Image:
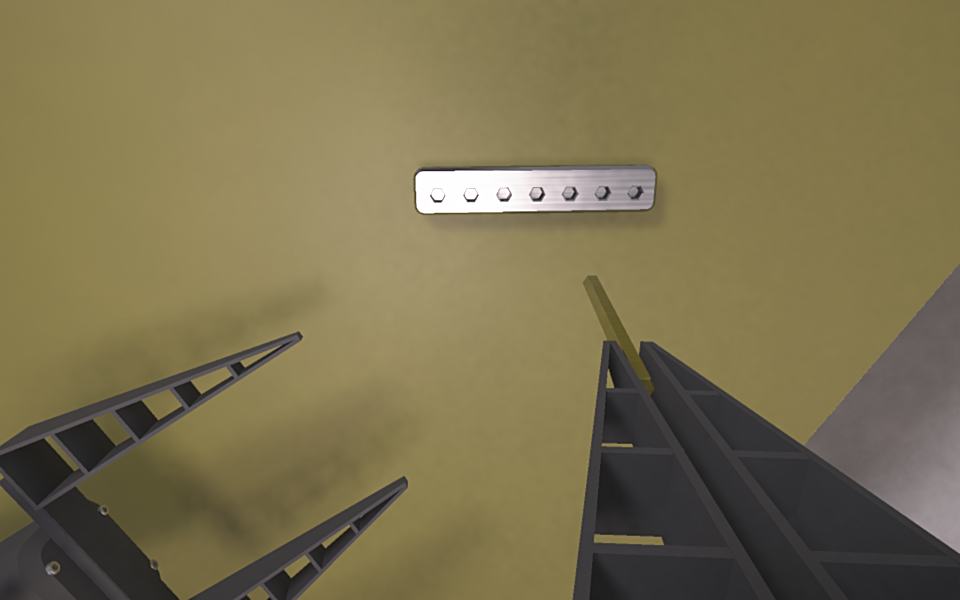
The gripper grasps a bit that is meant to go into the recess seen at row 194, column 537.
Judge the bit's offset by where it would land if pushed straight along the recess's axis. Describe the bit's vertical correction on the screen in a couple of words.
Move it up

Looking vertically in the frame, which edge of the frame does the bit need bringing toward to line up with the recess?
The top edge

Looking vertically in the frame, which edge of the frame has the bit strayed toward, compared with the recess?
The bottom edge

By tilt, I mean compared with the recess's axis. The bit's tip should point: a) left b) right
a

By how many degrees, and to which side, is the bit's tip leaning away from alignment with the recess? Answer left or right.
4 degrees, right

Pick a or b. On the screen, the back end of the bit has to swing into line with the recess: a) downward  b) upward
b

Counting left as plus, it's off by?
-8 mm
